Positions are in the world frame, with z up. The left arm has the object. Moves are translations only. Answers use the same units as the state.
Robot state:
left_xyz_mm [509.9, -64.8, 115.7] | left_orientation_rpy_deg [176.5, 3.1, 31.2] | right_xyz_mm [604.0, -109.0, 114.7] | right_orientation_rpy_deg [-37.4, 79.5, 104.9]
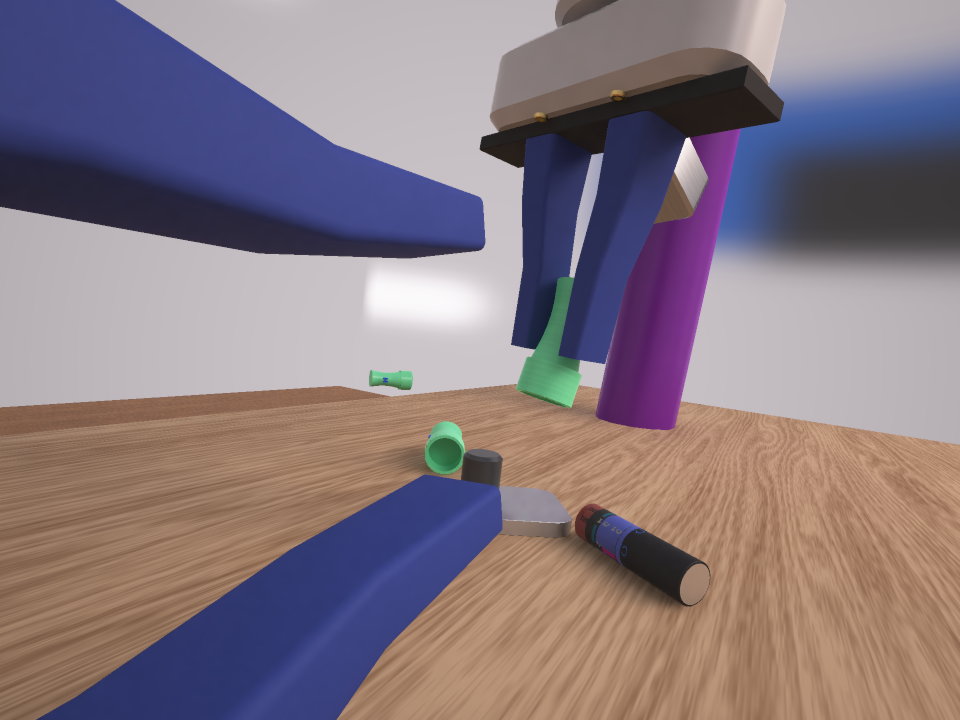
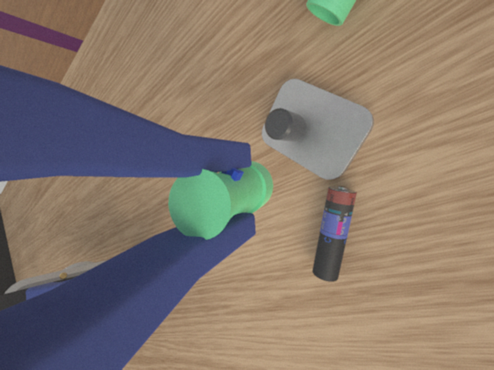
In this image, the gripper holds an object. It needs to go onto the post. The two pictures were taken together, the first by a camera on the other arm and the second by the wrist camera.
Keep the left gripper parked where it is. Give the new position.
[509.9, -64.8, 115.7]
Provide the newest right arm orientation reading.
[-37.4, 79.5, 104.9]
